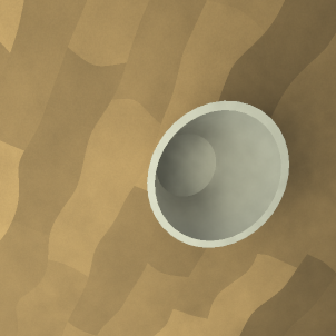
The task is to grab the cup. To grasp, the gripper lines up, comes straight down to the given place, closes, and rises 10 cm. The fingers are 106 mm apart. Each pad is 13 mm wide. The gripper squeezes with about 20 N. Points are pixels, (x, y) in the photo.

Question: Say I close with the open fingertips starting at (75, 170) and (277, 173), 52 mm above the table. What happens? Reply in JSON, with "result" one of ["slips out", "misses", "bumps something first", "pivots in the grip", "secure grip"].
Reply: {"result": "secure grip"}
